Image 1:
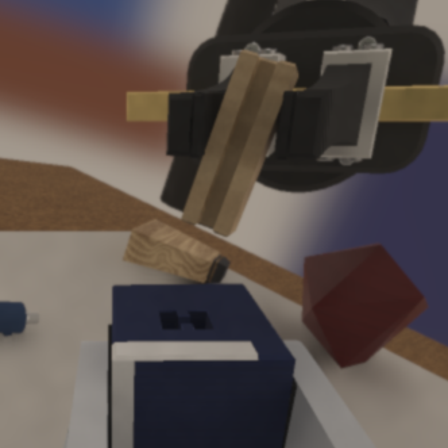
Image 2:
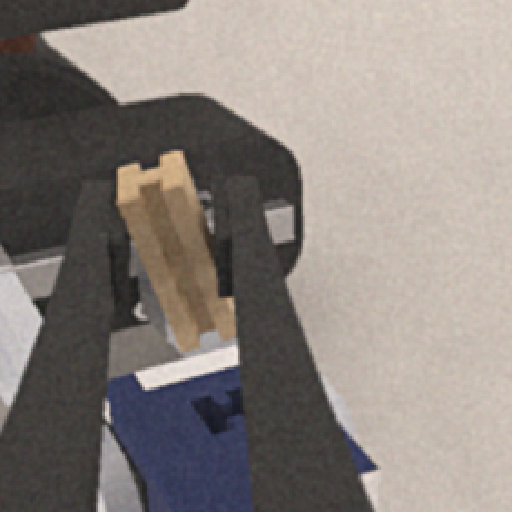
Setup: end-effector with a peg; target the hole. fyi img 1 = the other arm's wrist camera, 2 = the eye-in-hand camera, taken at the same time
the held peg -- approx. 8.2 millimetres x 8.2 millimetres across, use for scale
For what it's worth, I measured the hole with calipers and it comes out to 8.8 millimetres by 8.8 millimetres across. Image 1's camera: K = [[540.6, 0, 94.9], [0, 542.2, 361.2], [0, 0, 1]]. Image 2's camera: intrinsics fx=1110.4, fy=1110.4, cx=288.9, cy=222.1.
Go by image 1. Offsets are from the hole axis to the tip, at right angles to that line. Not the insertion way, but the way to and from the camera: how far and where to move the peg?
2.3 mm closer to the camera
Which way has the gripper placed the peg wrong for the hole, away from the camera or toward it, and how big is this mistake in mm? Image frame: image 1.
Away from the camera, 2.3 mm.
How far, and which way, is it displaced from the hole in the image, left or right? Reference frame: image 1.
2.8 mm right
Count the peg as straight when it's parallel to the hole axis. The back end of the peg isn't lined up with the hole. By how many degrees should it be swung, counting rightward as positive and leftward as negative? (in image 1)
-17°
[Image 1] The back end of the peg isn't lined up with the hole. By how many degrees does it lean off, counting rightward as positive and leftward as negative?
+17°
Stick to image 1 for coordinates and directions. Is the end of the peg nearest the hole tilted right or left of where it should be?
left
